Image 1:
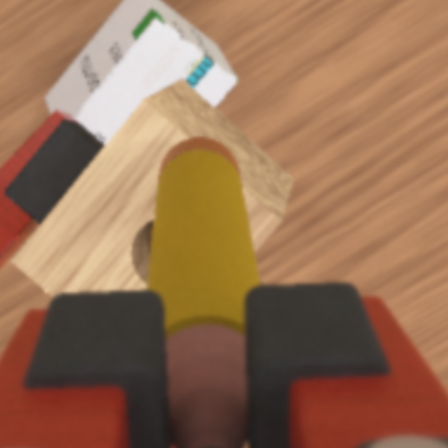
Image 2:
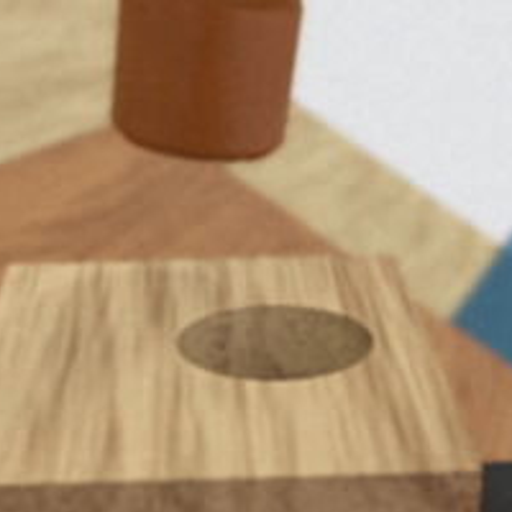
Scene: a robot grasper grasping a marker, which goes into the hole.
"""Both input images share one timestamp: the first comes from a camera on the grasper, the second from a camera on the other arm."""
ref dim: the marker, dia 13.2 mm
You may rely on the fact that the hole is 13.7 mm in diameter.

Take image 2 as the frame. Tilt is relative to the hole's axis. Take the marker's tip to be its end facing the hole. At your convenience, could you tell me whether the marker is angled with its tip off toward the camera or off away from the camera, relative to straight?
Toward

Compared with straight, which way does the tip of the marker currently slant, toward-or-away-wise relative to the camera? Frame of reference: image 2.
Toward the camera

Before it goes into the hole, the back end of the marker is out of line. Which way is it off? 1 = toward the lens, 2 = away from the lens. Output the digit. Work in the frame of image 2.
2

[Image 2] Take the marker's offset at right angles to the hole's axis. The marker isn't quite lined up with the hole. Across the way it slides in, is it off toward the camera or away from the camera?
away

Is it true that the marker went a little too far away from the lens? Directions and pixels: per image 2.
Yes

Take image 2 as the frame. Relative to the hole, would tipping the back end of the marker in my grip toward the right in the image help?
No

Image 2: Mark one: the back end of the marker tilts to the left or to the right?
right

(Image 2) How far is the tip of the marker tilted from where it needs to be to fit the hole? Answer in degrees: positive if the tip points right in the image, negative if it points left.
-8.1°

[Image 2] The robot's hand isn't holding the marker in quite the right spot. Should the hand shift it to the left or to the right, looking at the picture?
It should shift it to the right.
